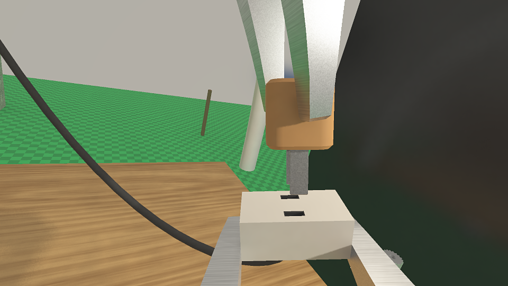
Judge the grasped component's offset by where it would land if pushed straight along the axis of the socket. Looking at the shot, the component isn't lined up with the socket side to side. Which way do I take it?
Left

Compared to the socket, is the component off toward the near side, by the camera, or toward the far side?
Toward the near side, 6.7 mm.

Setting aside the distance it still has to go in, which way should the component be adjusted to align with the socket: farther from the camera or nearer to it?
Farther

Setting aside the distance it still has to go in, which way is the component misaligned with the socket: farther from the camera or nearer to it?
Nearer

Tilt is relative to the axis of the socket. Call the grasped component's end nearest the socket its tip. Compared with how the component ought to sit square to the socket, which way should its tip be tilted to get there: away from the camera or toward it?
Away from the camera

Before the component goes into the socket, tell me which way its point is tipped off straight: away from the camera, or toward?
Toward
